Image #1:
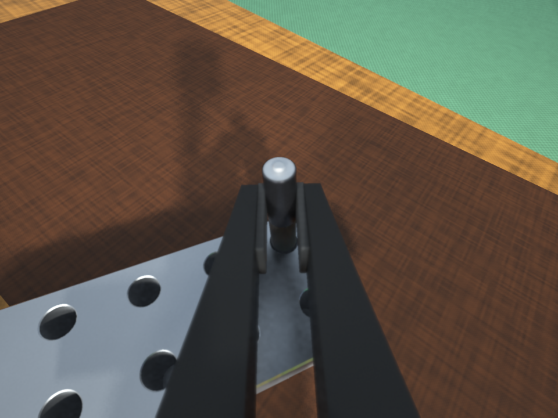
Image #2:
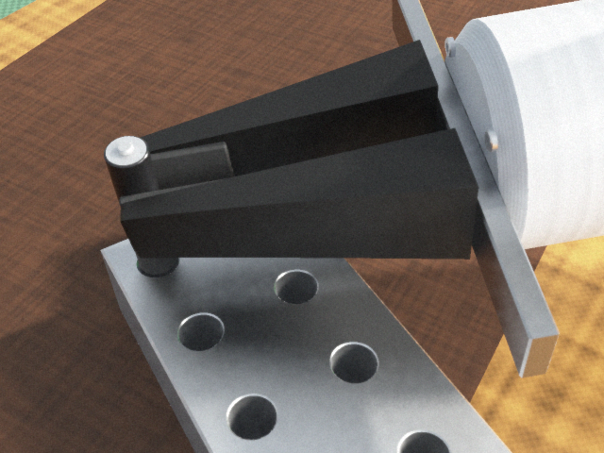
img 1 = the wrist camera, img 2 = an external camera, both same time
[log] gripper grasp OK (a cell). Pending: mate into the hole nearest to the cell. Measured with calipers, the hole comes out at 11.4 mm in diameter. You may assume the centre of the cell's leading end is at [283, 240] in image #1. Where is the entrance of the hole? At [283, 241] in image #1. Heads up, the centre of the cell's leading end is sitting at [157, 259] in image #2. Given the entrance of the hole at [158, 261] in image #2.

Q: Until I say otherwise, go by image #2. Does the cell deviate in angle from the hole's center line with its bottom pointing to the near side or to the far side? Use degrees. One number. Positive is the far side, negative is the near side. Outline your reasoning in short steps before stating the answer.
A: Bottom at [157, 259]
30 mm back along its center line: [137, 189]
If it were straight, that would be at [137, 180]
The difference has a component of 8.2 px to the near side
At about 2.62 px/mm, that's 8.2 / 2.62 = 3.1 mm
Its back end leans asin(3.1 / 30) = 6° that way, so its bottom points to the far side
So: 6
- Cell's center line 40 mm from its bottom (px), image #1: [279, 177]
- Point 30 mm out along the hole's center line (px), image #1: [290, 198]
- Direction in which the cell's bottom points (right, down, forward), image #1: [0.04, 0.56, 0.82]
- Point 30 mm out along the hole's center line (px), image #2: [137, 182]
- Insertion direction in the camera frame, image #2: [0.03, 0.70, 0.72]
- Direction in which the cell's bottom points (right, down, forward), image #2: [0.01, 0.62, 0.79]
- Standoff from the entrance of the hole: 0.6 mm
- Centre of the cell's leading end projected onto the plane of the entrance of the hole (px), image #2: [158, 261]
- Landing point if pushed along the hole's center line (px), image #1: [283, 241]

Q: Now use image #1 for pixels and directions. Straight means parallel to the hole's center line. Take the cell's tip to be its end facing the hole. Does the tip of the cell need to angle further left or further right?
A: Further left

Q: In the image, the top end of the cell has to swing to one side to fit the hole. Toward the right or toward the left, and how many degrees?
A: Toward the right, 6°
